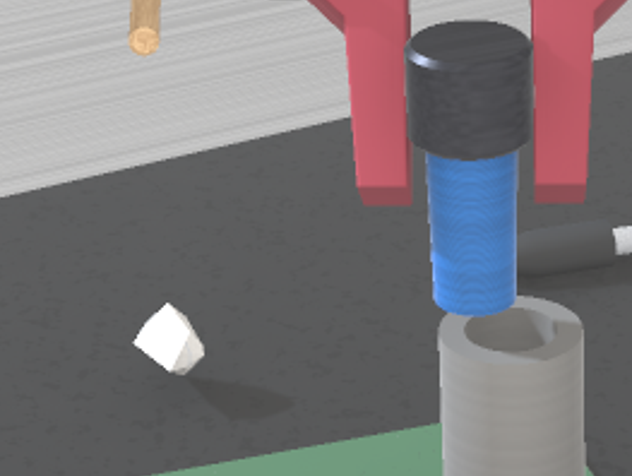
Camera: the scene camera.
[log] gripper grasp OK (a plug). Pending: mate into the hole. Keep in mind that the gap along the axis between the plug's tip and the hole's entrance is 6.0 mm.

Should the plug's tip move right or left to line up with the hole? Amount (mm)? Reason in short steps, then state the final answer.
Tip at (475, 296), hole at (510, 329)
Gap along the axis ≈ 6.0 mm
Pushed straight in, it lands at (476, 330)
Its miss has a component of 34.5 px left
Scale that way ≈ 6.28 px/mm
Offset = 34.5 / 6.28 = 5.5 mm
So: right, 5.5 mm
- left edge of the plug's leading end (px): (434, 297)
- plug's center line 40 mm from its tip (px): (468, 64)
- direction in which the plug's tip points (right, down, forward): [0.06, 0.93, 0.36]
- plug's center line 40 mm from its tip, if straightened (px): (468, 64)
